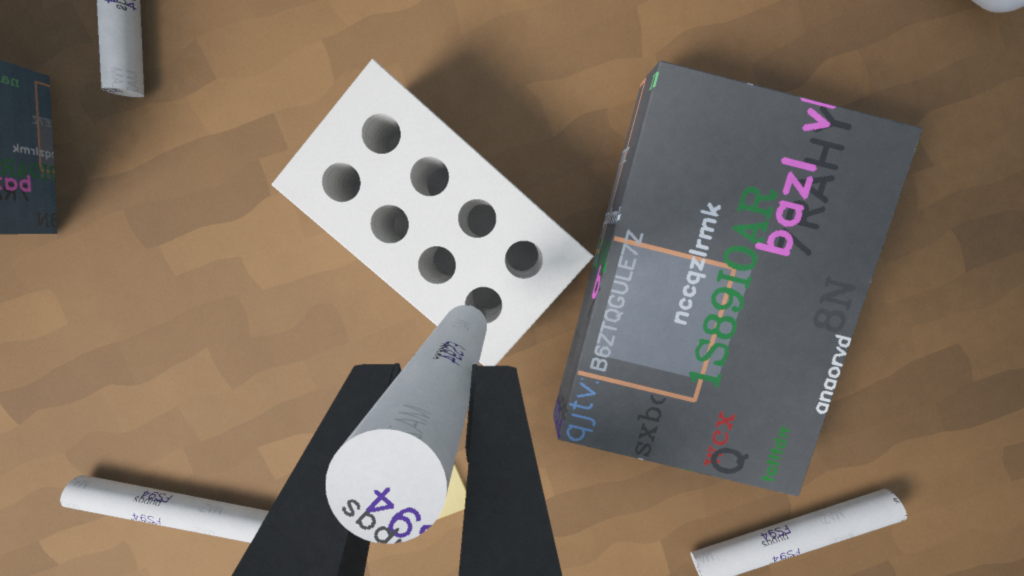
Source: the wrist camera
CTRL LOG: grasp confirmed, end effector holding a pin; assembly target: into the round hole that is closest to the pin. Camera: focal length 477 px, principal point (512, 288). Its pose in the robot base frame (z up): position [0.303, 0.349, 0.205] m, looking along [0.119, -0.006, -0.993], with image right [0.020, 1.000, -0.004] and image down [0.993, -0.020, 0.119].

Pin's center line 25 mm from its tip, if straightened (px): (454, 347)
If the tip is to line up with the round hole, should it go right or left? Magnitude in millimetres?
4 mm right
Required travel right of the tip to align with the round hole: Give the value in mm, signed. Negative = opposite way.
+4
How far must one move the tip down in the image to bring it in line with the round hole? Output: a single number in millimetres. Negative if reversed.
-2
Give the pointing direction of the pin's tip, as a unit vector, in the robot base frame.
[0.01, -0.01, -1.00]
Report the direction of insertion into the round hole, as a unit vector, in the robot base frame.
[0.00, 0.00, -1.00]
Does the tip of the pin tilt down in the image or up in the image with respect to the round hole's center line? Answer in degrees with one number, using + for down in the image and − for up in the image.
0
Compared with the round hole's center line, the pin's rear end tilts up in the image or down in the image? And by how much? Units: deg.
0°
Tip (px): (464, 326)
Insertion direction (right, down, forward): [0.00, -0.12, 0.99]
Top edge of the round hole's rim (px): (483, 286)
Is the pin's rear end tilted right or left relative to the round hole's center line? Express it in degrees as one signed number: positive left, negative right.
0
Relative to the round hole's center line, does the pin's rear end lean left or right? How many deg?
0°
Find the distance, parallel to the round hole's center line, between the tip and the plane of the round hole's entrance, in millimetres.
Hard to tell from nearly end-on: probably 11 to 29 mm. A look from the side would help.
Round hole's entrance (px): (483, 305)
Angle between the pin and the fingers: 39°
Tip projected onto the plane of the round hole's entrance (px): (472, 311)
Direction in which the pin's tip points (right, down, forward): [0.00, -0.11, 0.99]
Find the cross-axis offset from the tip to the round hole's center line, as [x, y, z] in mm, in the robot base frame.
[-2.2, 3.9, 0.0]
